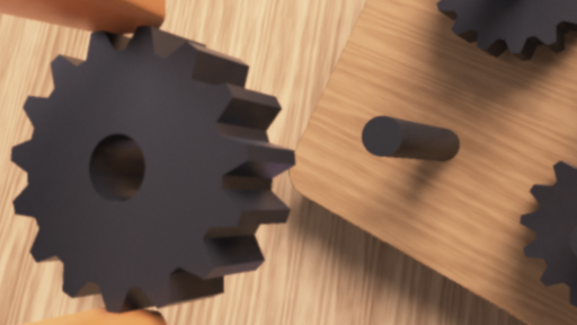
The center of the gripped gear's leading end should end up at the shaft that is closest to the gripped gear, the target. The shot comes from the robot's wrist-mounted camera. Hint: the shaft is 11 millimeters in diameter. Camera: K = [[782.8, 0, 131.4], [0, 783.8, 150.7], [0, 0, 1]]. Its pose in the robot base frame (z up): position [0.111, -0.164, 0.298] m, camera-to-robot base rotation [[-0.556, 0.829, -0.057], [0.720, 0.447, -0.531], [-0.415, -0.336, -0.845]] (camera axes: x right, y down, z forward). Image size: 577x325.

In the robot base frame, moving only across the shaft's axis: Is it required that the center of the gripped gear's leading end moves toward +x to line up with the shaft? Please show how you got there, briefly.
Move toward the bottom of the picture ≈ -11.0 mm, along [0.87, 0.38, -0.32]
Move further from the camera ≈ -8.3 mm, along [0.36, -0.92, -0.13]
x: -11.0 × 0.87 + -8.3 × 0.36 = -12.6 mm
So: no
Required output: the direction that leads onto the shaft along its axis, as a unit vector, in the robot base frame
[-0.34, 0.00, -0.94]
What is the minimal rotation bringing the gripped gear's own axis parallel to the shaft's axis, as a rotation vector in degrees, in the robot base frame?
[1, 2, 0]
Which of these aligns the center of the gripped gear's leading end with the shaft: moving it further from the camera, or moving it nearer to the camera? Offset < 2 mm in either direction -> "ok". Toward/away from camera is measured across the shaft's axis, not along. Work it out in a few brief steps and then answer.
Leading end at (174, 171), shaft at (381, 136)
Gap along the axis ≈ 88.2 mm
Pushed straight on, it lands at (348, 174)
Its miss has a component of 30.4 px further from the camera
Scale that way ≈ 3.66 px/mm
Offset = 30.4 / 3.66 = 8.3 mm
So: nearer
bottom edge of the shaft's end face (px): (379, 156)
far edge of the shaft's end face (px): (361, 134)
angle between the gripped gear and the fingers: 2 degrees
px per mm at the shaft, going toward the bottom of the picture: 3.8
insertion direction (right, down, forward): [0.58, 0.03, 0.81]
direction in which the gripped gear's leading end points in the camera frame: [0.56, 0.05, 0.83]
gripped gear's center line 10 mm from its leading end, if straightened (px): (142, 170)
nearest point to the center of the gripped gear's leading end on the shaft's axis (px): (219, 112)
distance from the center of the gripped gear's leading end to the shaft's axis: 13.8 mm
